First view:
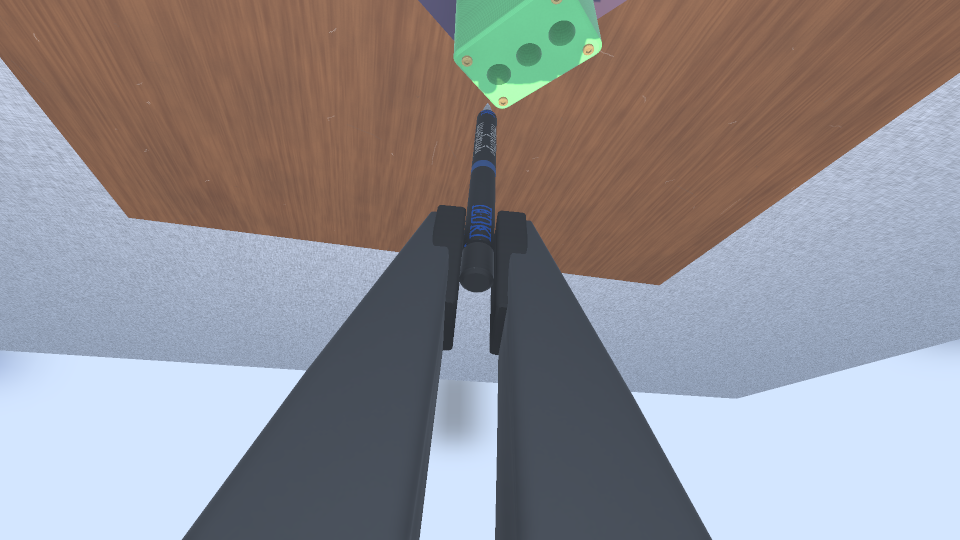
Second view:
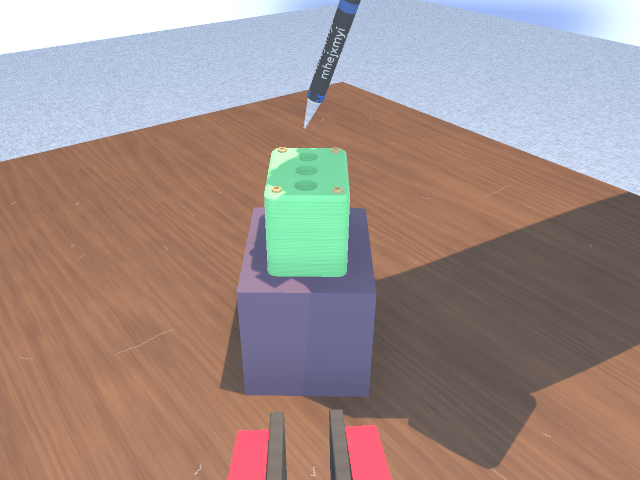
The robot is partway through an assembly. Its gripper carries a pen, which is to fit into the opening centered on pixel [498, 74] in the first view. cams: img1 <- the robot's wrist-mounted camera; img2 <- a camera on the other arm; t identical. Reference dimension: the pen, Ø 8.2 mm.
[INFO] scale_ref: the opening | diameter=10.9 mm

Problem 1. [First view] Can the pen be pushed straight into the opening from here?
No. Tilt the pen's rear end 21° away from the camera, pivoting on its leading end. Move the pen 5.1 mm right and 5.5 mm toward the camera. Then guide it straight in.
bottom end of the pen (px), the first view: [487, 104]
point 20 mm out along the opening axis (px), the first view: [499, 106]
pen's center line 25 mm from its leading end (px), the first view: [486, 127]
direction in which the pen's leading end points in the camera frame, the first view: [0.04, -0.65, 0.76]
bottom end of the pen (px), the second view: [304, 127]
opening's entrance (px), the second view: [307, 156]
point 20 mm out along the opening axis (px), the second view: [307, 117]
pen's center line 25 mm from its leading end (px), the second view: [320, 83]
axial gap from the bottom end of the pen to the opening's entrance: 12.0 mm
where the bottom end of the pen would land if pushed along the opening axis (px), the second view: [304, 150]
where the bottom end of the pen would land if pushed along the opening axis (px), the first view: [487, 85]
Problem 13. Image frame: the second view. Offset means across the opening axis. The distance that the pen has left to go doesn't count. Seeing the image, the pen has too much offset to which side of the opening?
The left
